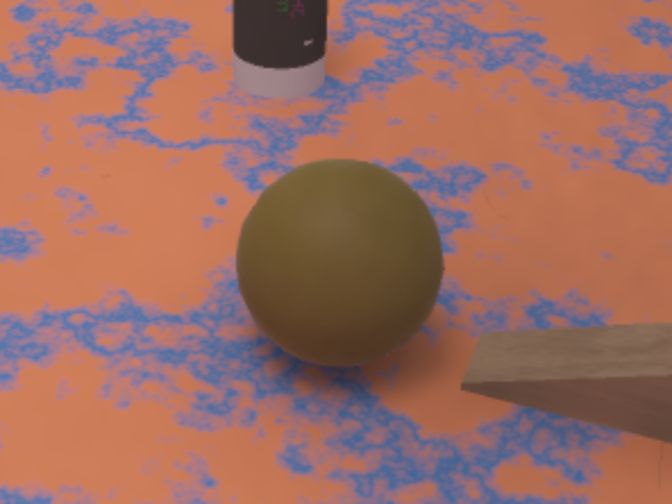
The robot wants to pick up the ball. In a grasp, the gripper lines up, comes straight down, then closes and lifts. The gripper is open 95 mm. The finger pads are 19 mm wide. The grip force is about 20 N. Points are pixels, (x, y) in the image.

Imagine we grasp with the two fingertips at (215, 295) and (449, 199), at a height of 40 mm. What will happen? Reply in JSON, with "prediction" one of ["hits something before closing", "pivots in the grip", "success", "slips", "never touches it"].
{"prediction": "success"}
